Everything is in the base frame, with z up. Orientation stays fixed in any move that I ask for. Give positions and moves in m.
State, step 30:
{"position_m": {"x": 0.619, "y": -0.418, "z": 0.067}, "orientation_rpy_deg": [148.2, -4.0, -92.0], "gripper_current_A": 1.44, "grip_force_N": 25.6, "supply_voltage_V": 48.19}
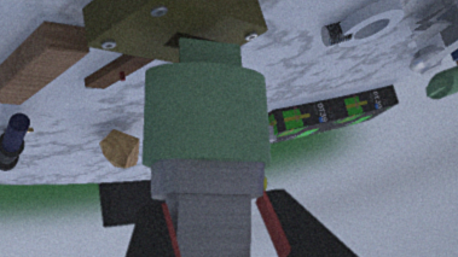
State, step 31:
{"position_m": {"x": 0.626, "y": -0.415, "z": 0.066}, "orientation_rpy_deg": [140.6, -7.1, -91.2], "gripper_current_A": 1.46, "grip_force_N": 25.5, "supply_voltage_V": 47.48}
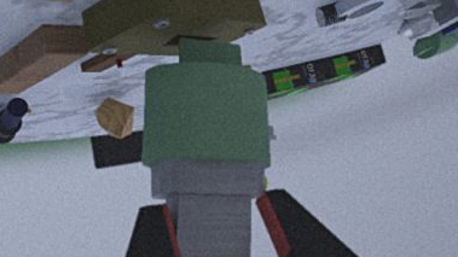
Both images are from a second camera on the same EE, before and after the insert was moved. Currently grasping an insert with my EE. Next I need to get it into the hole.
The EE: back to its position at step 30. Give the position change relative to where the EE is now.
{"x": -0.007, "y": -0.003, "z": 0.001}
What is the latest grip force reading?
25.5 N
